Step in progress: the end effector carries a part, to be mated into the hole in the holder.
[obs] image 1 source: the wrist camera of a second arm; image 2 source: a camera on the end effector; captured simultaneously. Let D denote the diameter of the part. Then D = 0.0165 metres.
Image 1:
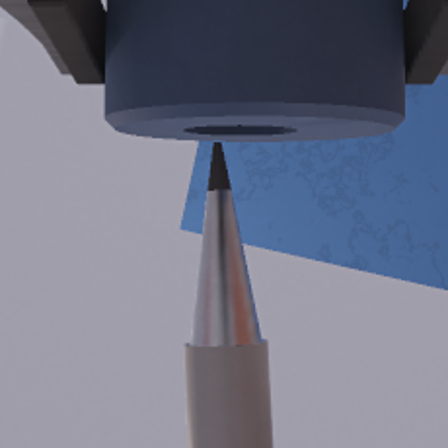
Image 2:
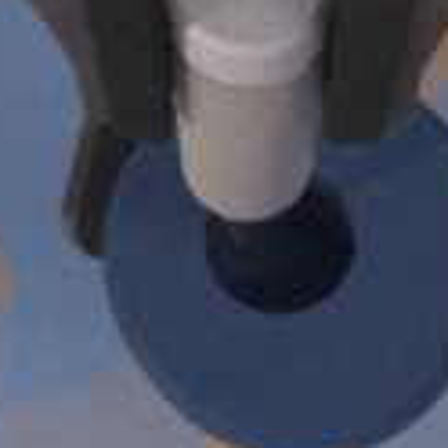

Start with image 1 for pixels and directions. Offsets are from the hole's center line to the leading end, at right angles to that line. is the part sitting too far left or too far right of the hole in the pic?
too far left
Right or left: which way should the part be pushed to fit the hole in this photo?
It should be pushed to the right.
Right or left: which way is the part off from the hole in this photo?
It's off to the left.
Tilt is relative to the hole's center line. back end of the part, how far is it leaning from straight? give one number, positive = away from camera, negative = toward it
-3°
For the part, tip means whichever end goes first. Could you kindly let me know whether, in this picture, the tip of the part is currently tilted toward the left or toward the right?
The tip is tilted toward the left.
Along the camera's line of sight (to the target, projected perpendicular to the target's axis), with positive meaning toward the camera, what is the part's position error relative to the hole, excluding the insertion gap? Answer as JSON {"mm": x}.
{"mm": -1.6}
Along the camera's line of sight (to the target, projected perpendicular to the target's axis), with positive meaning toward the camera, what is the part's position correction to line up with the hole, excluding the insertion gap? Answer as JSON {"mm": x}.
{"mm": 1.6}
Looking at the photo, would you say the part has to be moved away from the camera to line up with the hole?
No
